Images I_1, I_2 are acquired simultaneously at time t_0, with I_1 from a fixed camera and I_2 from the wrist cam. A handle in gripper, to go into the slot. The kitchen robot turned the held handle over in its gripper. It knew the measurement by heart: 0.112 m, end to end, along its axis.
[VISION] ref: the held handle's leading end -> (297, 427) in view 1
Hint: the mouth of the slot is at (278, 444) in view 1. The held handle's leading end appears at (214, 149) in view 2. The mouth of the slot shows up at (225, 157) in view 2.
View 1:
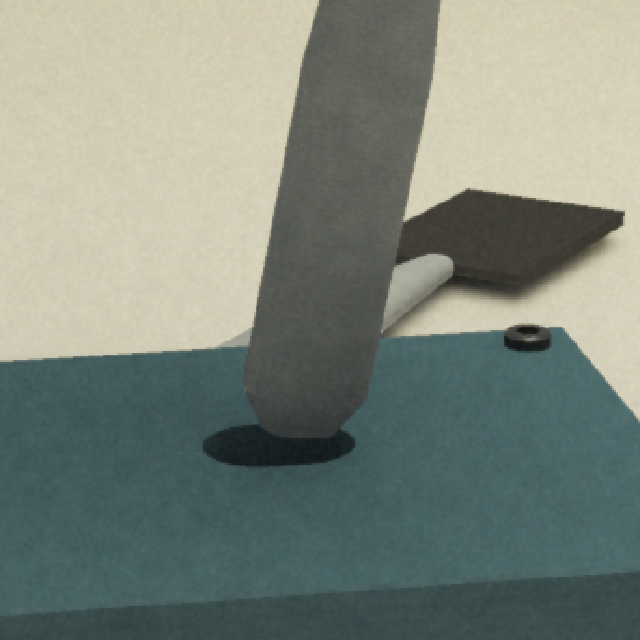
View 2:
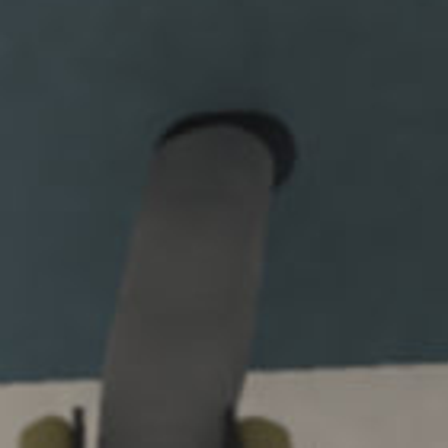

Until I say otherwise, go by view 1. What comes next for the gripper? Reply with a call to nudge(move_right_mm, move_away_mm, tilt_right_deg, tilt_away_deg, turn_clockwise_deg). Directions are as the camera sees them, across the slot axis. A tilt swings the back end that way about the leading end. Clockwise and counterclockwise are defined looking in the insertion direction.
nudge(-1.8, 2.5, -11, -1, 17)
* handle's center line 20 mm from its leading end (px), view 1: (335, 234)
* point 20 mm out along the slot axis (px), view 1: (276, 251)
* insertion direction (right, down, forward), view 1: [0.04, 0.94, 0.34]
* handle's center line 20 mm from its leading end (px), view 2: (194, 259)
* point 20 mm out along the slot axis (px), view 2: (246, 268)
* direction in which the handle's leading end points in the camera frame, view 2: [0.17, -0.52, 0.83]
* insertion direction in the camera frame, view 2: [-0.02, -0.53, 0.85]
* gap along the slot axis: 2.7 mm
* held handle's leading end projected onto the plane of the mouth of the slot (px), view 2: (212, 135)
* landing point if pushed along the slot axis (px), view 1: (297, 453)
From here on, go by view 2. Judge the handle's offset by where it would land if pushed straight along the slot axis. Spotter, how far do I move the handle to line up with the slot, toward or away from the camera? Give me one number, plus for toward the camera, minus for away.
-3.0 mm
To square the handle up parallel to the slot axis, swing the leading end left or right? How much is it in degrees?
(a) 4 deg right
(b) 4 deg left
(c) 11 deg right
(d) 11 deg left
d
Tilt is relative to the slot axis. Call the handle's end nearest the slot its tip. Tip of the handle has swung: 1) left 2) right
2
